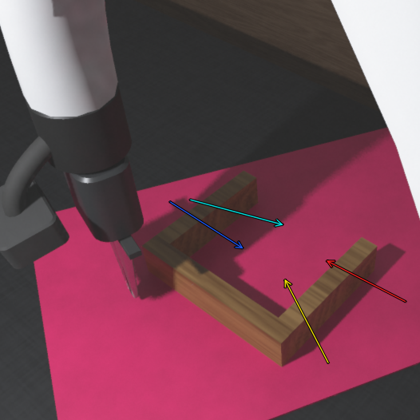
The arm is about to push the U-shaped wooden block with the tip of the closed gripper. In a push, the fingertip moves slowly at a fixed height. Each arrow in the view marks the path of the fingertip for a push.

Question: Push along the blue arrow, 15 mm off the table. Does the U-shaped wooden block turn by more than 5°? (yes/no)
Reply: yes
